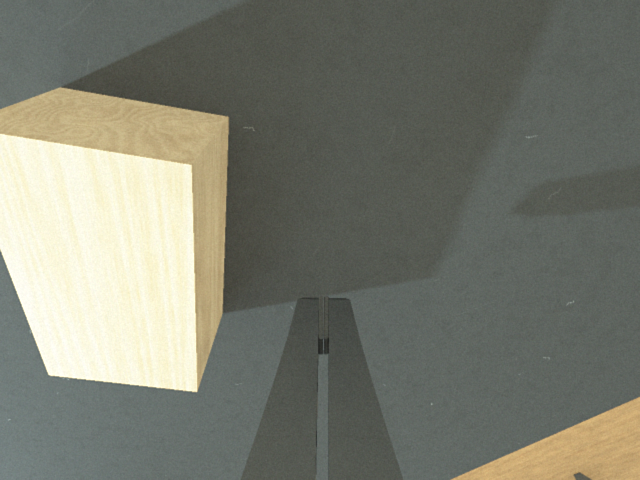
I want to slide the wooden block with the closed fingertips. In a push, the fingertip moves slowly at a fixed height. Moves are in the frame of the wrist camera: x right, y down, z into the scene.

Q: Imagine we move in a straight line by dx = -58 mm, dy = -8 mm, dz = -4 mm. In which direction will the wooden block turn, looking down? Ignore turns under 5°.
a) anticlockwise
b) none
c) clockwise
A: b
